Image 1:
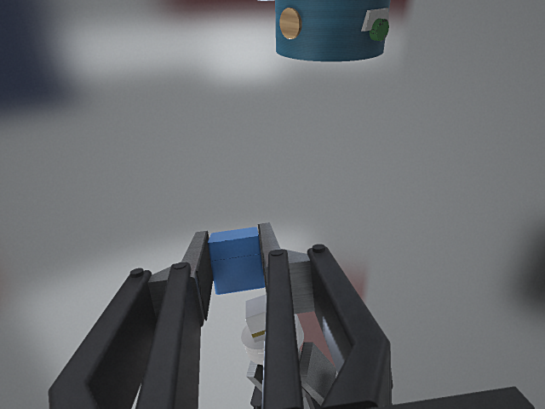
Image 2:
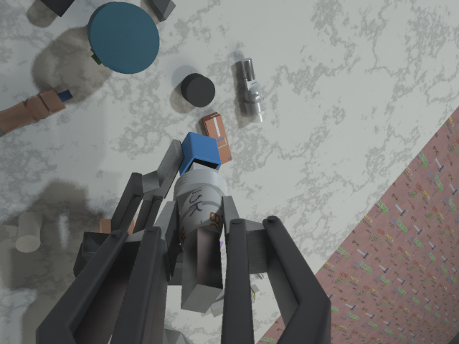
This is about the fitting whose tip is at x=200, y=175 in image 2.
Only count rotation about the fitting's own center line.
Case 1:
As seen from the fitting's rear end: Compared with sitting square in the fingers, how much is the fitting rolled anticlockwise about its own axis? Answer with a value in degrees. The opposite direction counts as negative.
-28
